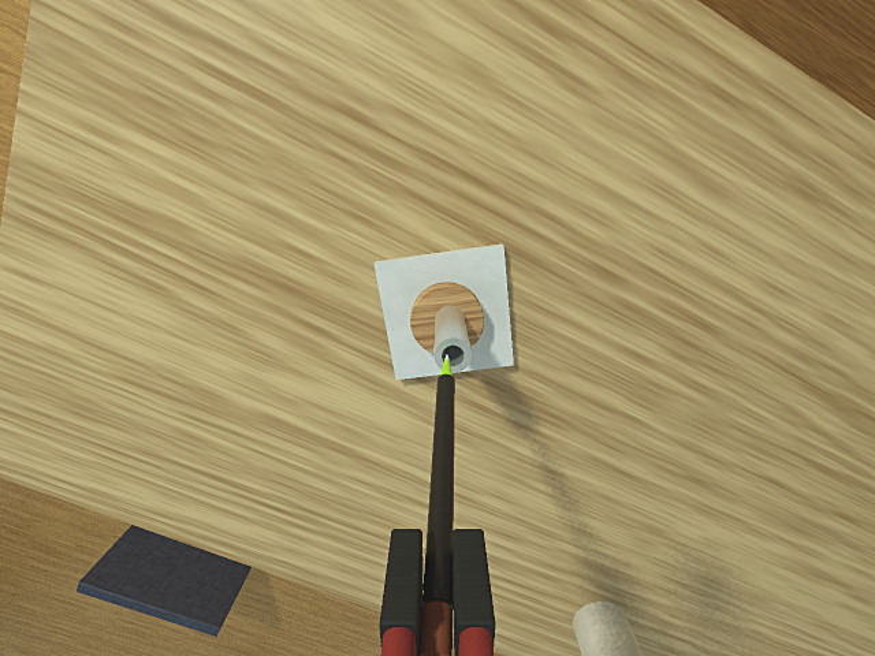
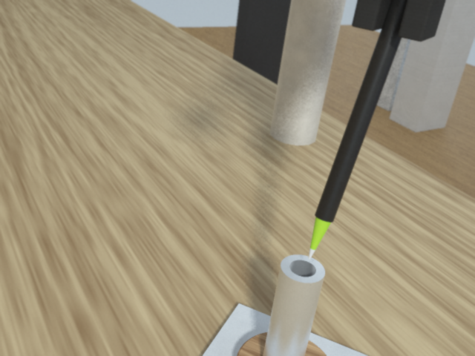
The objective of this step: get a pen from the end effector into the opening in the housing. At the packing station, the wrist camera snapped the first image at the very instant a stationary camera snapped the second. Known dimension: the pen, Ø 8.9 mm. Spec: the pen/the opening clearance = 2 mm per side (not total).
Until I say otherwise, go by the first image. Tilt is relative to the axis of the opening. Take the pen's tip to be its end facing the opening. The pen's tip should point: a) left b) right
a
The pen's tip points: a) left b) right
b
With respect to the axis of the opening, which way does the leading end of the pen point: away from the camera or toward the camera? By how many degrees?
15 degrees toward
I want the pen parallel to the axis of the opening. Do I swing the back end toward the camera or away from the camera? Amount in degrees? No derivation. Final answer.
15 degrees toward
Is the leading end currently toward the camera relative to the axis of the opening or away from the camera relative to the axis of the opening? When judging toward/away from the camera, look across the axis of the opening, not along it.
toward
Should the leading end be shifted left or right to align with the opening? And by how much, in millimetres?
3.2 mm right
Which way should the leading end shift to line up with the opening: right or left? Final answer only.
right
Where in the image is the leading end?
(447, 355)
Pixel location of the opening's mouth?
(452, 355)
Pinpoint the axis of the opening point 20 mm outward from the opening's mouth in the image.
(454, 370)
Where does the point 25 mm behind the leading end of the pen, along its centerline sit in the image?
(445, 386)
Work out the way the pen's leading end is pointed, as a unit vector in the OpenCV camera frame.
[0.04, -0.55, 0.83]
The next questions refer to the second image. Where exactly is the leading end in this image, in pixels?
(309, 258)
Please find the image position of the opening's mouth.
(302, 268)
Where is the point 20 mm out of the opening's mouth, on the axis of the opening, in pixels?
(310, 234)
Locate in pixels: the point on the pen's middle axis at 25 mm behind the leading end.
(327, 209)
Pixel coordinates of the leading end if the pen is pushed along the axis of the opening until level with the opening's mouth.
(305, 276)
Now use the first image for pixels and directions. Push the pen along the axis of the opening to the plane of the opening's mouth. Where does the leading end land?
(446, 348)
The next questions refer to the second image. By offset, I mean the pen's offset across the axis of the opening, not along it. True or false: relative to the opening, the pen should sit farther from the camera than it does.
True
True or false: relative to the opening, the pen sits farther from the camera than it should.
False
